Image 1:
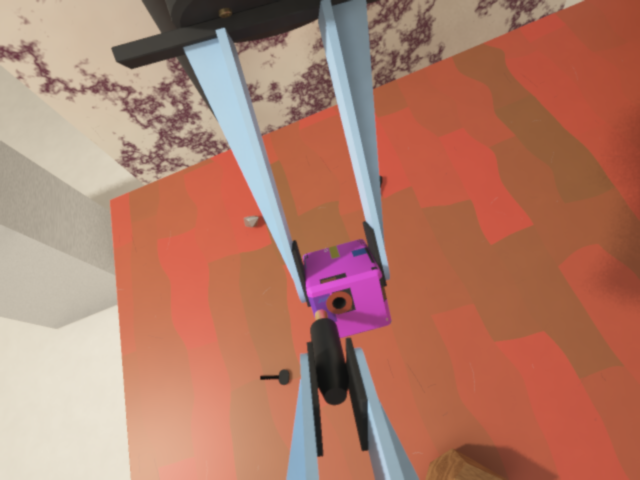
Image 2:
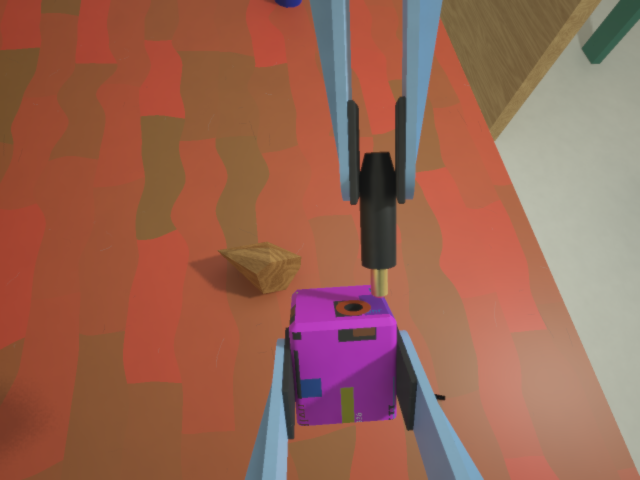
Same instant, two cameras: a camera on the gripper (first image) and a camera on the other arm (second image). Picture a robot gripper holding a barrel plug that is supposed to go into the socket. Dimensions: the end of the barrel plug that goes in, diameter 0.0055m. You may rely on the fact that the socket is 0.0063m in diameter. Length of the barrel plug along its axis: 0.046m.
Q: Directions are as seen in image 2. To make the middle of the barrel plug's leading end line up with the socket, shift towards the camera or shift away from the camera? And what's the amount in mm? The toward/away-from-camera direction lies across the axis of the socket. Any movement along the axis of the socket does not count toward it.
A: 2.1 mm towards

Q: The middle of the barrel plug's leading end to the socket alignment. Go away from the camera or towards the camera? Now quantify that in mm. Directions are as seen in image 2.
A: 2.1 mm towards
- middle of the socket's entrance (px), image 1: [339, 302]
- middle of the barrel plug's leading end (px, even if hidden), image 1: [320, 314]
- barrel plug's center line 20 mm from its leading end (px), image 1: [326, 344]
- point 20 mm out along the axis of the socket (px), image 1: [346, 330]
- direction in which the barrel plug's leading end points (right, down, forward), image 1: [-0.10, -0.39, 0.92]
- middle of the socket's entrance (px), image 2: [353, 307]
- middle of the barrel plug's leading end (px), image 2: [379, 295]
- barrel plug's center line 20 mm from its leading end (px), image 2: [378, 236]
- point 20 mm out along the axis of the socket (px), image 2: [351, 249]
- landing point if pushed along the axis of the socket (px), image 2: [379, 304]
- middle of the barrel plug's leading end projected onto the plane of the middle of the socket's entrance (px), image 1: [320, 309]

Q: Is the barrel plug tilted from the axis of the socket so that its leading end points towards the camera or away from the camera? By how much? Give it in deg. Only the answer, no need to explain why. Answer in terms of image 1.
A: 0°
